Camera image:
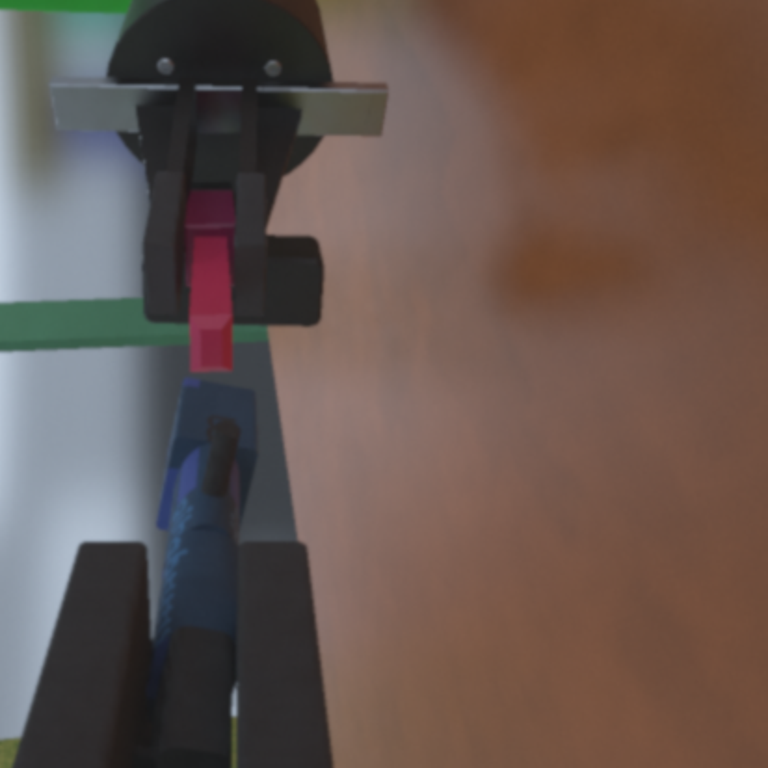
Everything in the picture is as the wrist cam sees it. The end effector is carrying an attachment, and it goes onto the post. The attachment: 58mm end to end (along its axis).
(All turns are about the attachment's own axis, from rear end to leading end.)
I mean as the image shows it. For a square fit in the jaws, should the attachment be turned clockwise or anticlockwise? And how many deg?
12° anticlockwise
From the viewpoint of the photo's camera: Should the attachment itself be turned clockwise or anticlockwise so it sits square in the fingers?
anticlockwise
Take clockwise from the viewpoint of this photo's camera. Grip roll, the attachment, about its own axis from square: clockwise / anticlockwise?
clockwise
